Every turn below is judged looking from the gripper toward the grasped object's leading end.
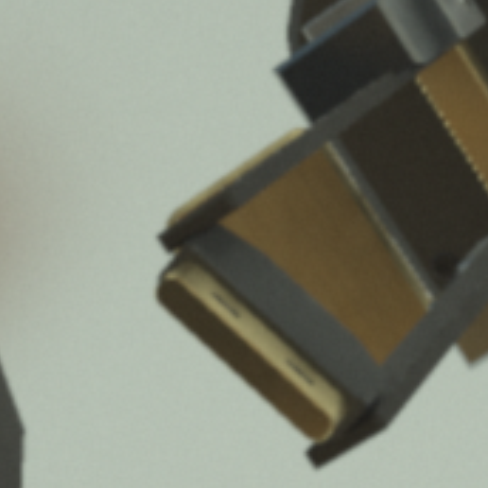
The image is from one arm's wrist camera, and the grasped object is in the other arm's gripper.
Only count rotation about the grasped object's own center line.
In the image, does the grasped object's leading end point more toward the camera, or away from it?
toward
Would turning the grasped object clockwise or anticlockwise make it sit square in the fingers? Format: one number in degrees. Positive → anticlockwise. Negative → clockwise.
15.1
